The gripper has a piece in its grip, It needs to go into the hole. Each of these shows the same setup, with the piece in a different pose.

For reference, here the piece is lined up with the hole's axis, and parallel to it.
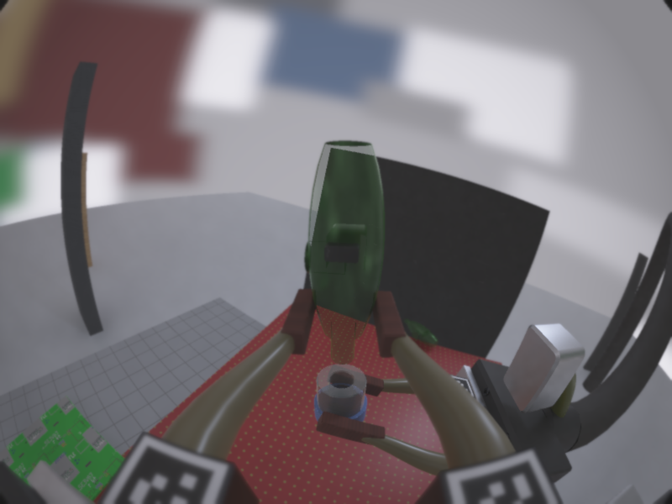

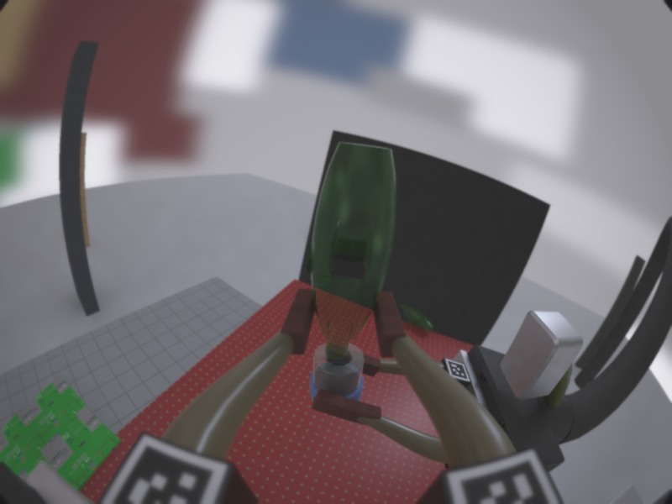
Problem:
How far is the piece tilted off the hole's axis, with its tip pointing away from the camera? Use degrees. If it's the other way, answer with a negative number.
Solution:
5
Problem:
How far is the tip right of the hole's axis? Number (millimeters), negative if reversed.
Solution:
-1.3
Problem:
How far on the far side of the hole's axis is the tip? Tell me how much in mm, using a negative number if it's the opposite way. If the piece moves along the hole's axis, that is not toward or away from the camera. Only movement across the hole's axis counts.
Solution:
-0.7
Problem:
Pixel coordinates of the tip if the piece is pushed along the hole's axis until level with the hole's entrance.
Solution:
[335, 357]
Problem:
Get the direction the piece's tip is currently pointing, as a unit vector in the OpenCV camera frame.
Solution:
[-0.10, 0.90, 0.43]

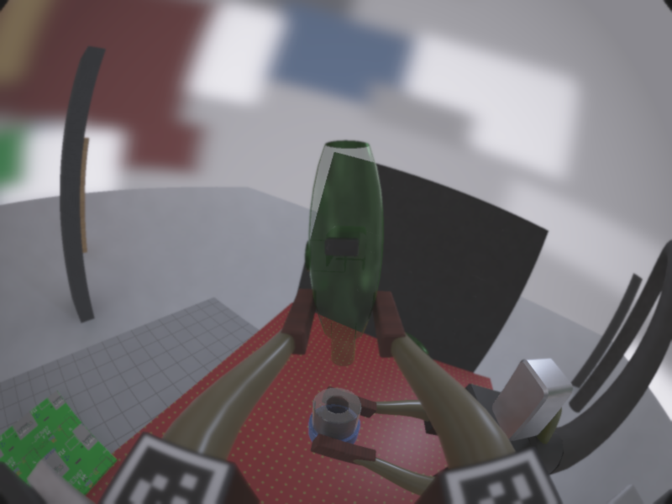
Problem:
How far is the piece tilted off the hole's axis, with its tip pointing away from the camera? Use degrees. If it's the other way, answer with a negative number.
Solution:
-4
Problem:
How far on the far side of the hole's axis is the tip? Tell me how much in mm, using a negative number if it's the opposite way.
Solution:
2.8
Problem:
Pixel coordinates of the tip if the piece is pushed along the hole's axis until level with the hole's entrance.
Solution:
[337, 399]
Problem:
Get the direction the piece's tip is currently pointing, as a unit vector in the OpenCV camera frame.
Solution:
[-0.01, 0.98, 0.22]

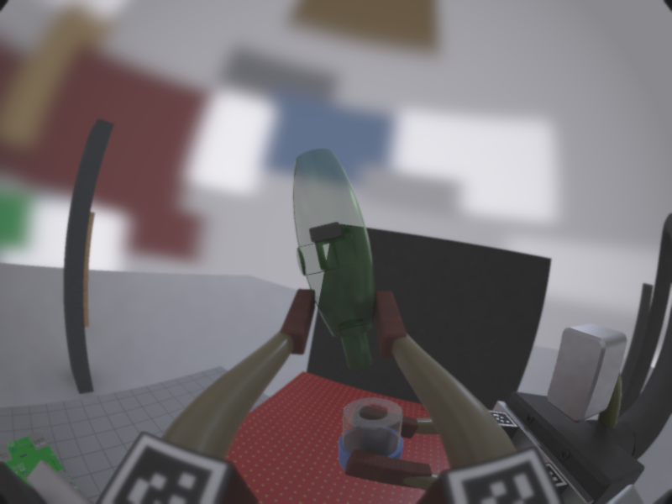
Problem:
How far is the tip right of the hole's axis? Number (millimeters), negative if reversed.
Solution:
-5.1
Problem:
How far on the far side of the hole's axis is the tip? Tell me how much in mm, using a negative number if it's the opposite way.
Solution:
8.6
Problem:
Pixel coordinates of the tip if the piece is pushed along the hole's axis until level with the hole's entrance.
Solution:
[359, 399]
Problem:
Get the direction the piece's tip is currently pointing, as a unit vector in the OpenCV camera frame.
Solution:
[0.21, 0.98, -0.05]

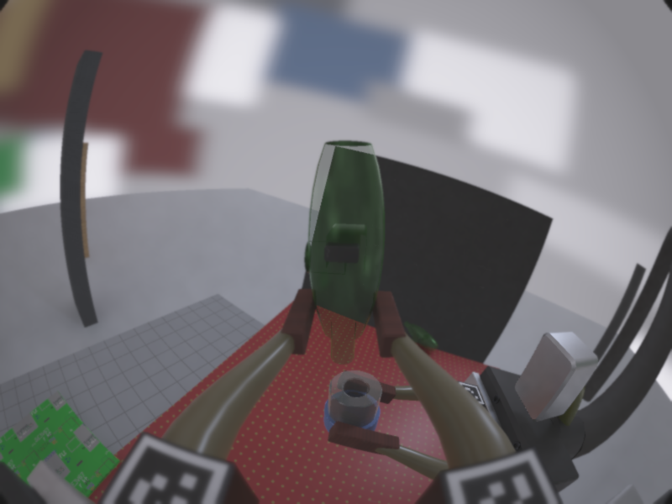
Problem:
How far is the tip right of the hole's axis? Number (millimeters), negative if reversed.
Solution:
-6.7
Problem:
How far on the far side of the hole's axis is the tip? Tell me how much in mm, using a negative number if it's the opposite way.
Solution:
6.0
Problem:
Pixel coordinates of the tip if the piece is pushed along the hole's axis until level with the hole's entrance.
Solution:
[340, 375]
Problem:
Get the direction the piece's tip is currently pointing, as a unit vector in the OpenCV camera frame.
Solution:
[-0.02, 0.96, 0.29]

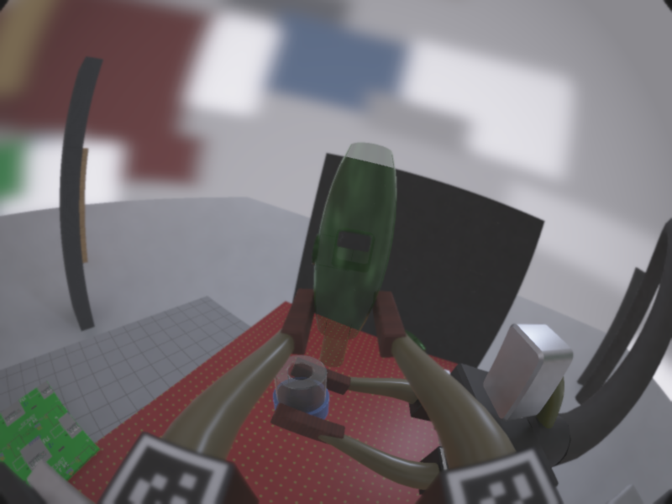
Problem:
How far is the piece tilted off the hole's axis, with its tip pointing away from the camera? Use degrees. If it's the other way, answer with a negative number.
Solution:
-6
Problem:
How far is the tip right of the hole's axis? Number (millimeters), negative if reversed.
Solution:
12.0
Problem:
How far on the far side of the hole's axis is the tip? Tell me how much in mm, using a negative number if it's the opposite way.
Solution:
-1.3
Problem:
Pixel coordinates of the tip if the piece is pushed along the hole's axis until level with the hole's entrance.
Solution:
[330, 373]
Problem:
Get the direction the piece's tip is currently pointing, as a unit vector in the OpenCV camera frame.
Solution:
[-0.18, 0.97, 0.14]
